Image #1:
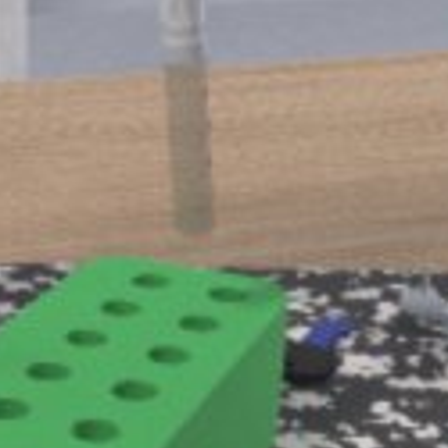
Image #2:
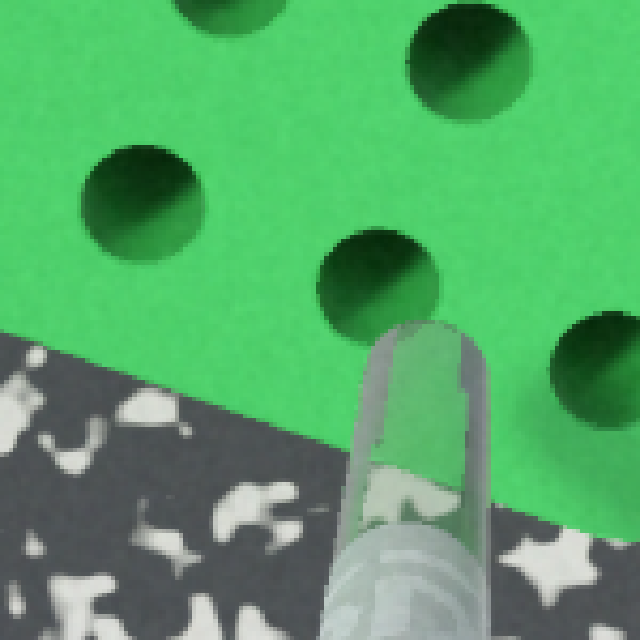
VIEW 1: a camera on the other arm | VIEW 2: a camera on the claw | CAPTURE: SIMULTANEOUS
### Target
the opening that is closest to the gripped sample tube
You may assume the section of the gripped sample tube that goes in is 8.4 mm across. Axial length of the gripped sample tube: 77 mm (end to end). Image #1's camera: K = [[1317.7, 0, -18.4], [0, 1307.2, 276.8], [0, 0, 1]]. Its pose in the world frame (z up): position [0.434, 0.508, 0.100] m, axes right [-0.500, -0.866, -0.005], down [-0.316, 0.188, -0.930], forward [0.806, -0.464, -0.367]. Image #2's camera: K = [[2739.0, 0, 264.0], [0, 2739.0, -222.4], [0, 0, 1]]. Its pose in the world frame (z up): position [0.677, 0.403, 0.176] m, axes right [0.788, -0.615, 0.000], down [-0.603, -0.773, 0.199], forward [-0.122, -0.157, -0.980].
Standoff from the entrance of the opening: 20.6 mm
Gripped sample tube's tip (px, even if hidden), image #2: [426, 377]
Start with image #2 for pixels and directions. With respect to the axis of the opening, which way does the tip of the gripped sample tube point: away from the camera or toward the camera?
Away
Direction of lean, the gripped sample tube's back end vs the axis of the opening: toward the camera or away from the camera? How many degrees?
Toward, 7°
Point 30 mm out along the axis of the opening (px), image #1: [207, 191]
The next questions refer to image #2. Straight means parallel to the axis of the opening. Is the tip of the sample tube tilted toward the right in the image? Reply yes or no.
yes
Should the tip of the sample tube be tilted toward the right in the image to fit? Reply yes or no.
no
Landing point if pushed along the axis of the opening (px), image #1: [189, 318]
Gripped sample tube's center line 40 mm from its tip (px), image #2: [406, 617]
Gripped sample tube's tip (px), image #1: [194, 229]
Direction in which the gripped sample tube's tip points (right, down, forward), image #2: [0.09, -0.09, 0.99]
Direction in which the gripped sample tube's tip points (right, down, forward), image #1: [0.12, 0.90, 0.43]
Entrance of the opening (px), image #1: [199, 322]
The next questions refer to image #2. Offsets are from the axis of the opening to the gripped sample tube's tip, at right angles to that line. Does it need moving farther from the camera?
Yes.
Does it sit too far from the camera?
No.
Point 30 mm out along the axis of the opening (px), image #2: [397, 470]
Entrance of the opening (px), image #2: [378, 288]
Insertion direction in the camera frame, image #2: [0.00, -0.20, 0.98]
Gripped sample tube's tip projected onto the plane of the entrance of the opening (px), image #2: [410, 261]
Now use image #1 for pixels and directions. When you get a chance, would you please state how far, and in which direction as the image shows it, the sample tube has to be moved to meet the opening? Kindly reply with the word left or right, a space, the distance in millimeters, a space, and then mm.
right 2.2 mm
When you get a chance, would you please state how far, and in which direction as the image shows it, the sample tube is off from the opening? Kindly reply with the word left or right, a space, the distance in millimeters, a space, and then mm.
left 2.2 mm
